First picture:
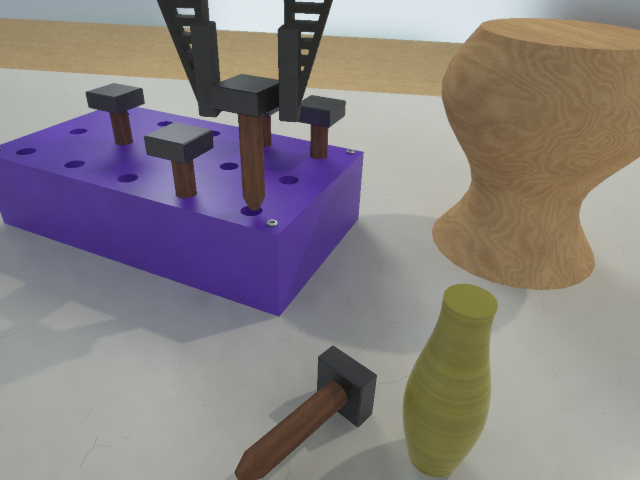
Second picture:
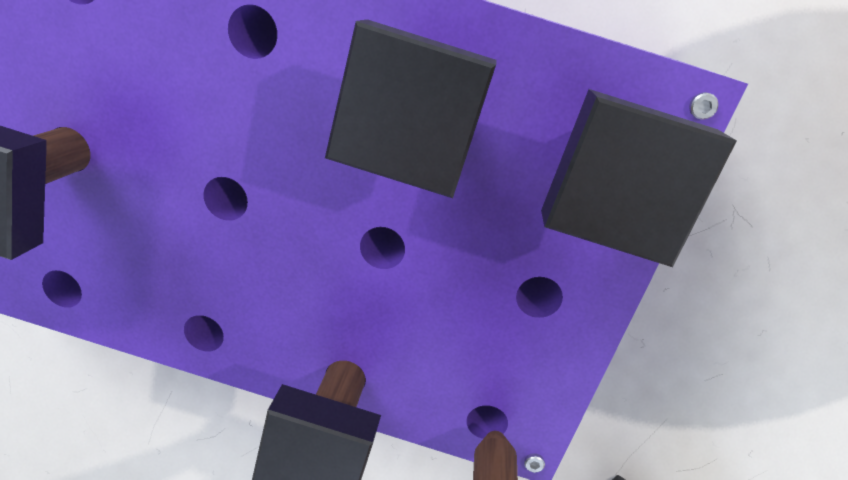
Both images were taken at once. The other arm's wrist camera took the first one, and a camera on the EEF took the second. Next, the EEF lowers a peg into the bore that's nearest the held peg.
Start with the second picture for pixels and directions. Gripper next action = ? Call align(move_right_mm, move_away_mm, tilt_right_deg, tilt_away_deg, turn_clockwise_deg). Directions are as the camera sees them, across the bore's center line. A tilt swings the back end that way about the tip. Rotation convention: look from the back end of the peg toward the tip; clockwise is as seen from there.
align(-1.9, -2.1, 0, 0, 0)
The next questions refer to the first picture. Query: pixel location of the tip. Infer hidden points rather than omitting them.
(254, 207)
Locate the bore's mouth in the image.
(251, 210)
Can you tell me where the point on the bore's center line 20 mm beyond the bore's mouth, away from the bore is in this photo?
(249, 166)
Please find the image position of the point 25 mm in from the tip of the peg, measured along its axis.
(251, 150)
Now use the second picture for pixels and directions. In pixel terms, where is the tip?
(495, 438)
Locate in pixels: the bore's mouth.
(487, 422)
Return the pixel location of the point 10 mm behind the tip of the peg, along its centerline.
(495, 471)
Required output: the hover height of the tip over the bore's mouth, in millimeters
3
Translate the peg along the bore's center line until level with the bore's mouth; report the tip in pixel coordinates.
(495, 430)
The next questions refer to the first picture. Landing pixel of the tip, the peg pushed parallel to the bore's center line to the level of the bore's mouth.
(254, 213)
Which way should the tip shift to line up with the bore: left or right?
Left
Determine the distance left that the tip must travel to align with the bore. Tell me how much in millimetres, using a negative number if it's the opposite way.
+1
